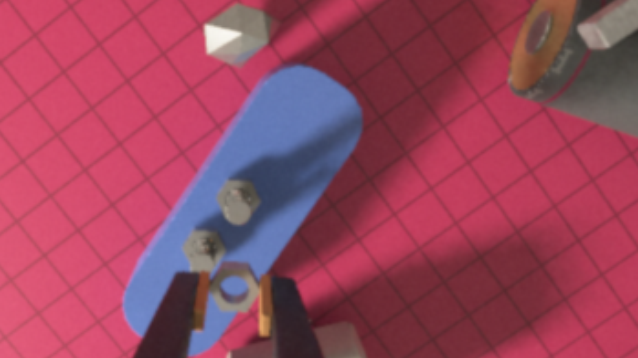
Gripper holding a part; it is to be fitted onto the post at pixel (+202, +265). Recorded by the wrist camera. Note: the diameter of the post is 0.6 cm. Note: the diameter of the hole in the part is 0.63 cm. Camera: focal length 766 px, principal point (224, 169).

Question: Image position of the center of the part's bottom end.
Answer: (234, 281)
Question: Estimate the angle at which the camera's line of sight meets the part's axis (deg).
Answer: 21.7
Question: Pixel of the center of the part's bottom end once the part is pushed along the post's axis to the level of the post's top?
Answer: (234, 266)
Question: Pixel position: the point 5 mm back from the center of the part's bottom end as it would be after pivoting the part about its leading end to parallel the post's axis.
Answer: (235, 289)
